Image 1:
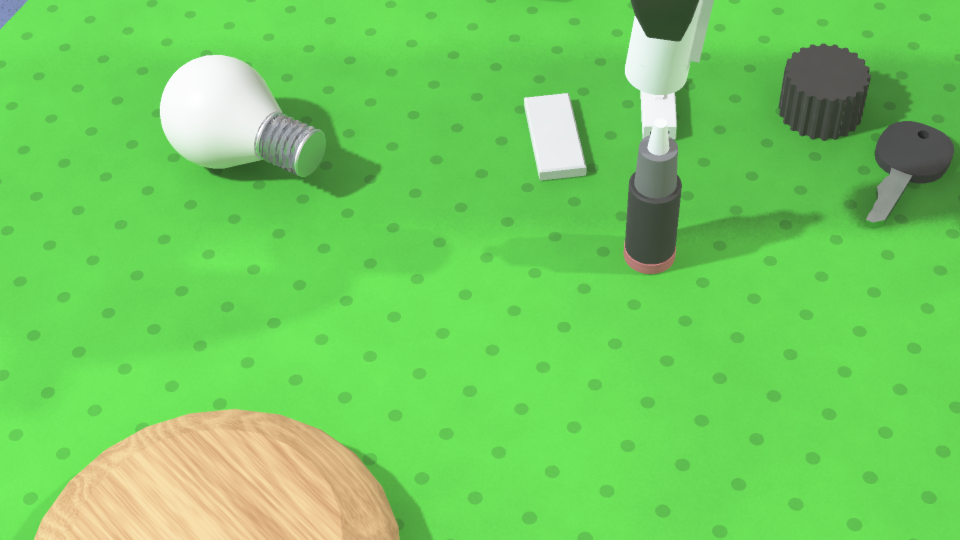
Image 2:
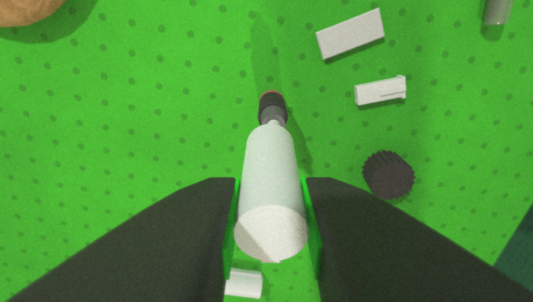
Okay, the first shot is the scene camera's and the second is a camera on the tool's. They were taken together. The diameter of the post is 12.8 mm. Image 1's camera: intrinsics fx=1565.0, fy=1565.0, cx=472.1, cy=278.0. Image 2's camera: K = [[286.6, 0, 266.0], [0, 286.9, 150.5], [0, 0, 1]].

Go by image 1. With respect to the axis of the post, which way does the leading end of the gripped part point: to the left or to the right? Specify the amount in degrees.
5 degrees left

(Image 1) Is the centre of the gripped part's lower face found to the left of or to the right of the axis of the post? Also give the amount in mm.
2 mm left

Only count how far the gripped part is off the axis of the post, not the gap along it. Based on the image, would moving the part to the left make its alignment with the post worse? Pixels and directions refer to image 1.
Yes

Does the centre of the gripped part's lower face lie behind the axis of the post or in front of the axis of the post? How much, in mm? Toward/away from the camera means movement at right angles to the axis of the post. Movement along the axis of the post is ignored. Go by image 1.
2 mm in front

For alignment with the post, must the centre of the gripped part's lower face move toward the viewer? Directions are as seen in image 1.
No

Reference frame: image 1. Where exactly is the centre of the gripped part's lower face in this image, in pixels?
(655, 73)

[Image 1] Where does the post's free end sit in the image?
(660, 122)

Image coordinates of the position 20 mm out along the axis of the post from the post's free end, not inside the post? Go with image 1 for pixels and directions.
(664, 71)

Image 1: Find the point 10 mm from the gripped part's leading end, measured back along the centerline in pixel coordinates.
(661, 47)

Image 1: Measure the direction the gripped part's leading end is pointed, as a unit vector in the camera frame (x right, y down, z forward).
[-0.06, 0.62, 0.78]

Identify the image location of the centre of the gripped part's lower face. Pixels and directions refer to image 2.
(270, 145)

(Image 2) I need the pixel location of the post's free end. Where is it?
(274, 133)

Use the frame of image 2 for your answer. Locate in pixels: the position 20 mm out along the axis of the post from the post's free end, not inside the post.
(275, 150)

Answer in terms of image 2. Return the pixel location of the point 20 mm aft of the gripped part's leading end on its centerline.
(270, 173)

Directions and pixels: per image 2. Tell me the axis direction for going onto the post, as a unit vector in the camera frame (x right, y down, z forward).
[0.00, -0.38, 0.92]

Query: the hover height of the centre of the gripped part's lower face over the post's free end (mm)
21

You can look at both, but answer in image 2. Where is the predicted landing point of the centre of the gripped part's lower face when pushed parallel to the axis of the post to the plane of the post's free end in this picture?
(269, 128)

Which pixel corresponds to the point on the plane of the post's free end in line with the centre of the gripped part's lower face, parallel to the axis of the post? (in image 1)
(651, 126)

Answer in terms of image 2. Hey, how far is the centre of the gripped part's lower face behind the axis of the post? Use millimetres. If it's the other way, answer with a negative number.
-2

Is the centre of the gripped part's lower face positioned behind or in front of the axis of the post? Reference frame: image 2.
In front

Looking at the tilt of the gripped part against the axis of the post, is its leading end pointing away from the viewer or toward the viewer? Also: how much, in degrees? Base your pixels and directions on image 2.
5 degrees toward

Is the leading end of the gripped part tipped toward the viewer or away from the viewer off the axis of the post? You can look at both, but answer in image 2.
Toward
